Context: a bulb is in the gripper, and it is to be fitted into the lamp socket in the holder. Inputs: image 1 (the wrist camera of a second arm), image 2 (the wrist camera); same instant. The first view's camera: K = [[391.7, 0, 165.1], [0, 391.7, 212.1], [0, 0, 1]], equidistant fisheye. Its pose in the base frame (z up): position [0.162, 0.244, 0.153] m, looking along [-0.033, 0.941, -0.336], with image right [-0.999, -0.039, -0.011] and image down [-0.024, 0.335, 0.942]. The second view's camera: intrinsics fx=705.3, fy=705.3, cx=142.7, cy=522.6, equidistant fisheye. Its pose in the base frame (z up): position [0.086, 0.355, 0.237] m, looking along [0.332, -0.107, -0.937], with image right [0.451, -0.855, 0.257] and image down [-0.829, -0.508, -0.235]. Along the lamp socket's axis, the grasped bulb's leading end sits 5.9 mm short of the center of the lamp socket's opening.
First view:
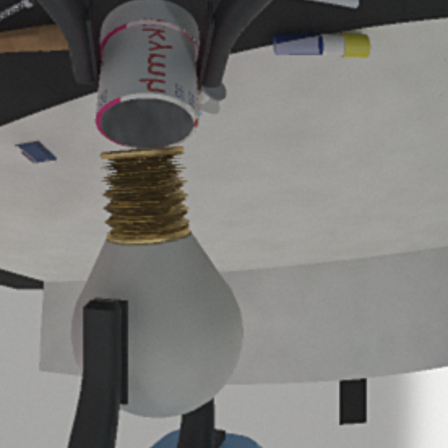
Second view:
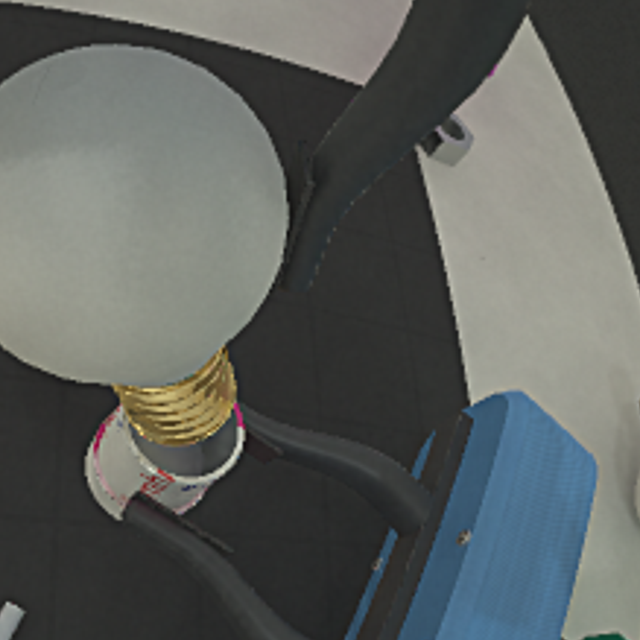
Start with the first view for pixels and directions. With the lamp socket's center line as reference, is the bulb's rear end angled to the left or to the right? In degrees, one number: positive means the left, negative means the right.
-5.9
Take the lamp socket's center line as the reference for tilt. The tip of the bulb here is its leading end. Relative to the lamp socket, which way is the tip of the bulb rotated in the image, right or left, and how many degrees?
Left, 5.9 degrees
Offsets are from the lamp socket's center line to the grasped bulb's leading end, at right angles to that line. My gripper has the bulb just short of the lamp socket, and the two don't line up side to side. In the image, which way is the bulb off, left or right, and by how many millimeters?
Left, 1 mm
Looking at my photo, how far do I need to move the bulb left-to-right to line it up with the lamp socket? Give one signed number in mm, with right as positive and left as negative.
+1 mm
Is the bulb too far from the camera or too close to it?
Too far from the camera, by 4 mm.
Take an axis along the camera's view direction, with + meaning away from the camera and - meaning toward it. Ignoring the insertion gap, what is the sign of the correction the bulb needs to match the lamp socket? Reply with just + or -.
-
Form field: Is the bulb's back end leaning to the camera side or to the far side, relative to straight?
The back end leans 28.7° to the far side.
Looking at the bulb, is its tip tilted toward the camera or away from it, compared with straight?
toward
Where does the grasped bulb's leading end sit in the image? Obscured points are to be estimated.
(141, 148)
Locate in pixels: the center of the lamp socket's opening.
(147, 125)
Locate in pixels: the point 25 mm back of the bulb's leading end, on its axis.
(148, 232)
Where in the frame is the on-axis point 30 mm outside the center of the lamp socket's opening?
(144, 223)
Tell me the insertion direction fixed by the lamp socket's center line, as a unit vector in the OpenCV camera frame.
[0.00, -0.94, 0.34]
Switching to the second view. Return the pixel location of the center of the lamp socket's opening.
(184, 422)
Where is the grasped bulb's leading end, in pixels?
(181, 399)
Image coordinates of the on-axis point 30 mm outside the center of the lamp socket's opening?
(231, 368)
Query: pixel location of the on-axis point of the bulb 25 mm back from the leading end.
(158, 335)
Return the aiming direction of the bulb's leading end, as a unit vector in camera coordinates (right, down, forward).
[0.23, 0.37, 0.90]
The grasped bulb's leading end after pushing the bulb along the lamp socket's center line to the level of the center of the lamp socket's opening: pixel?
(174, 409)
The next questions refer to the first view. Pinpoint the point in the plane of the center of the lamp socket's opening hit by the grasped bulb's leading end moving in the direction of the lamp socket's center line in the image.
(142, 131)
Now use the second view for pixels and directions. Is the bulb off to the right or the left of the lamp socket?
It's off to the left.
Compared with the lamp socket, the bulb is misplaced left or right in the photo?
Left
